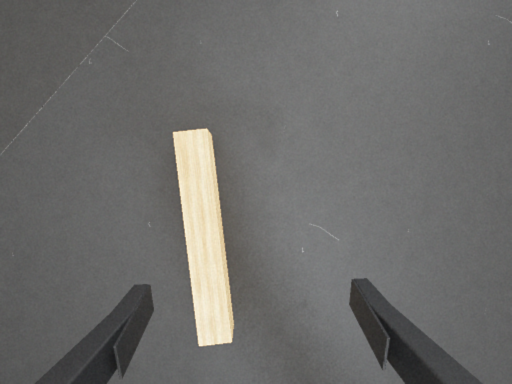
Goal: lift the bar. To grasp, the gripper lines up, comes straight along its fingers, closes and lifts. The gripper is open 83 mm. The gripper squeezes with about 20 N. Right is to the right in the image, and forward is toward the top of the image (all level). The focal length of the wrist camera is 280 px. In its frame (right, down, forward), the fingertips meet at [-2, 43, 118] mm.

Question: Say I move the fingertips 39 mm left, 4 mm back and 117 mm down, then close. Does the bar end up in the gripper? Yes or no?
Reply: Yes

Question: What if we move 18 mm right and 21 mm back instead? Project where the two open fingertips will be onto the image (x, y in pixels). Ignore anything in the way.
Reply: [196, 345] and [391, 339]

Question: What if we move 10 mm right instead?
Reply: [176, 297] and [372, 291]

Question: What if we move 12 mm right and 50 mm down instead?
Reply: [201, 263] and [339, 259]
